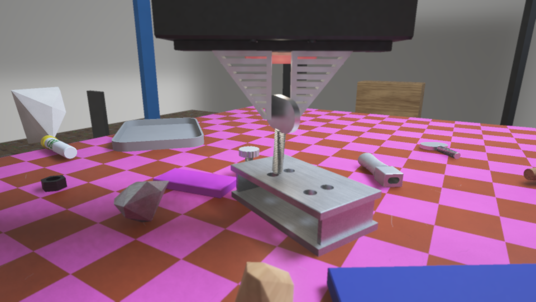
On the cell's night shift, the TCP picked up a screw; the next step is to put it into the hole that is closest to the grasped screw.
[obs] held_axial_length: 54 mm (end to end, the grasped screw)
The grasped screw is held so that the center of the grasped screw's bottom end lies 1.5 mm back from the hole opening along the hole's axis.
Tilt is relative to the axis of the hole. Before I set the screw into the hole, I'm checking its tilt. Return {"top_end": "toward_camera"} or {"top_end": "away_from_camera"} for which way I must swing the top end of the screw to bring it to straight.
{"top_end": "away_from_camera"}
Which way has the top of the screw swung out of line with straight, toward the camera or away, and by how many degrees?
Toward the camera, 7°
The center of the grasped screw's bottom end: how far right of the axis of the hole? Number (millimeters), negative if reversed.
3.0
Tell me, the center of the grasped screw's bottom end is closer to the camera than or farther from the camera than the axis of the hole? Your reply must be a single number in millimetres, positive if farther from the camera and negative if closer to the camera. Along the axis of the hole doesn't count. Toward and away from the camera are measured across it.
1.9
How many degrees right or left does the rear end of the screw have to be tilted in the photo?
3° left.
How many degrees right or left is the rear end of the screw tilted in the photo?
3° right.
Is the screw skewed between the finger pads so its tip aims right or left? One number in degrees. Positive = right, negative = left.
-3
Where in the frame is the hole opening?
(272, 174)
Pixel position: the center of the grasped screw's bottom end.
(277, 171)
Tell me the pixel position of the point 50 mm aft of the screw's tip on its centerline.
(282, 103)
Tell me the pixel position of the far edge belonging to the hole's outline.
(273, 172)
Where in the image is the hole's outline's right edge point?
(279, 174)
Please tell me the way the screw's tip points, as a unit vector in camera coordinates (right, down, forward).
[-0.06, 0.92, 0.39]
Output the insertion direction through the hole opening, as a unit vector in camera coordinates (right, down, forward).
[-0.01, 0.96, 0.27]
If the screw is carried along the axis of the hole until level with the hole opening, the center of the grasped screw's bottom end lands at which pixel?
(277, 173)
